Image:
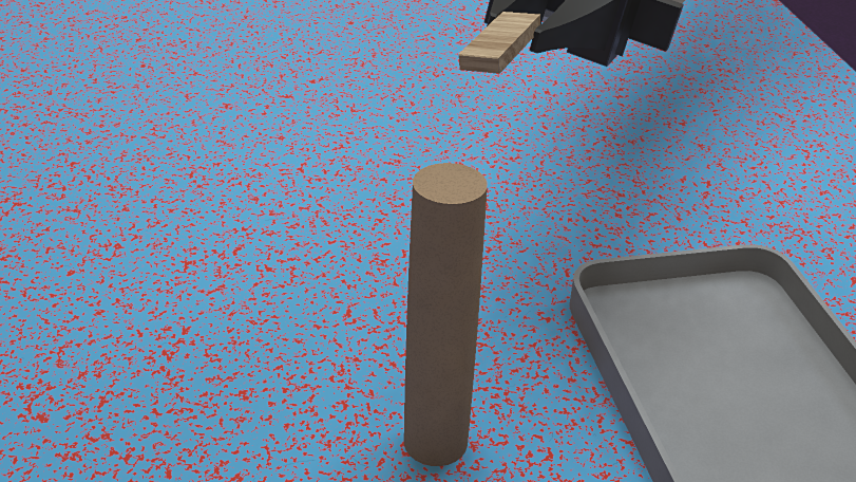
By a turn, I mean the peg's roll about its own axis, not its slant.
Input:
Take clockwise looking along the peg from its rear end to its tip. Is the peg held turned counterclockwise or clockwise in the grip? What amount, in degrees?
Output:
15° clockwise
